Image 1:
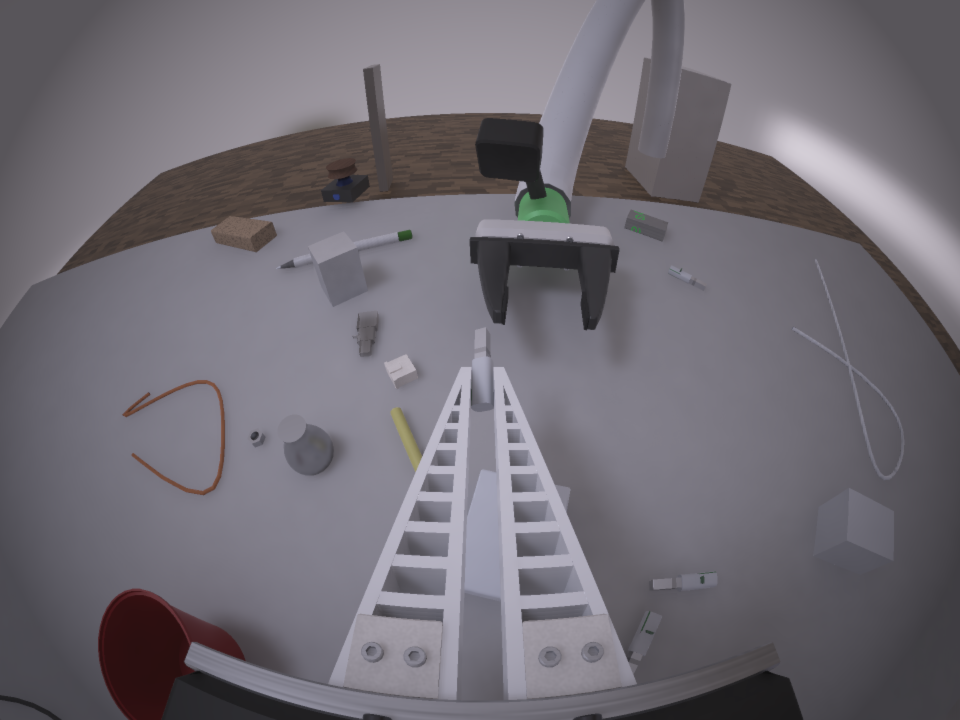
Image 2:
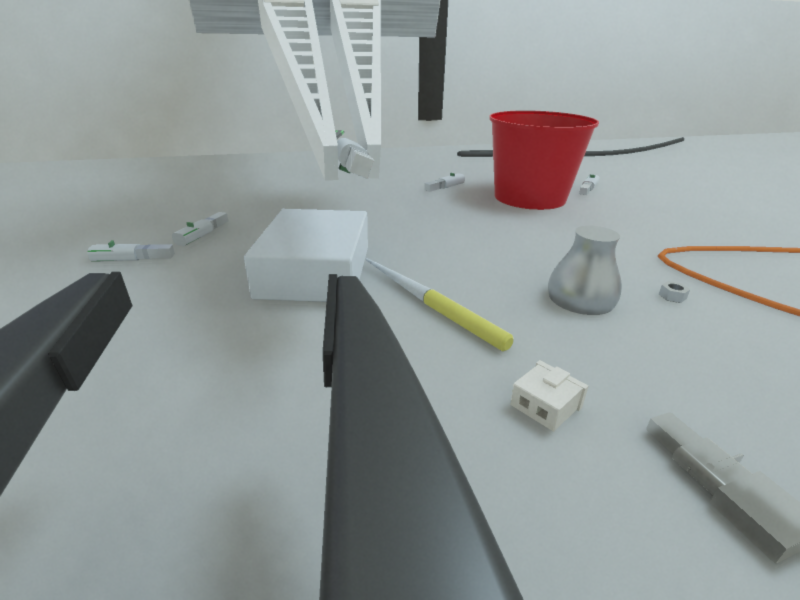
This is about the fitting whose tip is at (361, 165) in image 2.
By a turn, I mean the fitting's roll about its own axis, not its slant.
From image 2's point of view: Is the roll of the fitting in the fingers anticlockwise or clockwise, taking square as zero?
clockwise

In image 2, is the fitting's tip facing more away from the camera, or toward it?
toward

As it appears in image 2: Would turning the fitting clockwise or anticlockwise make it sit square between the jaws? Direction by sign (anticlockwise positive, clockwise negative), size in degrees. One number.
+23

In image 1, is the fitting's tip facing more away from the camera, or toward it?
away

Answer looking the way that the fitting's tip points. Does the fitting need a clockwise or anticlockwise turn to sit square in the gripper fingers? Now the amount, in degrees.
clockwise, 23°
